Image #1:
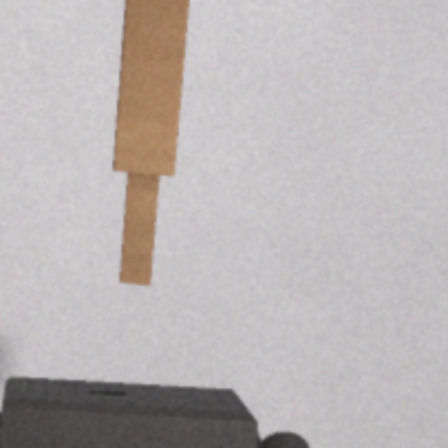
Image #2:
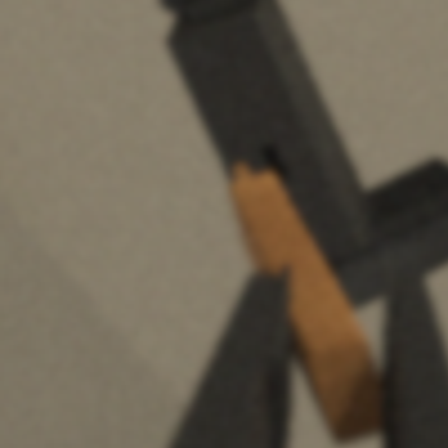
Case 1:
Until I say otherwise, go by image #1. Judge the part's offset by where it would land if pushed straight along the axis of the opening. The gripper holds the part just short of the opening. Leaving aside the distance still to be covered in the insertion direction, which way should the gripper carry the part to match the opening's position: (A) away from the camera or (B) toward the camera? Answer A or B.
B
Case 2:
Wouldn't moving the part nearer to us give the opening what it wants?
Yes
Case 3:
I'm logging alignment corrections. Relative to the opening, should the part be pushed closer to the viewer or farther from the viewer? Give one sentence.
It should be pushed closer to the viewer.
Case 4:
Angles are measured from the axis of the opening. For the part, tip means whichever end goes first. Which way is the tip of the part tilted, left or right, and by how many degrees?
Left, 1.7 degrees
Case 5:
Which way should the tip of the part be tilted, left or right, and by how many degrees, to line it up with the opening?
Right, 1.7 degrees
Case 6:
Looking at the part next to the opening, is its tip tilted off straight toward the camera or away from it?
Its tip is tilted off away from the camera.
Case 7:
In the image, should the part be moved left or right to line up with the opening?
Left
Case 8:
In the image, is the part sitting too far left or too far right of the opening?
Right
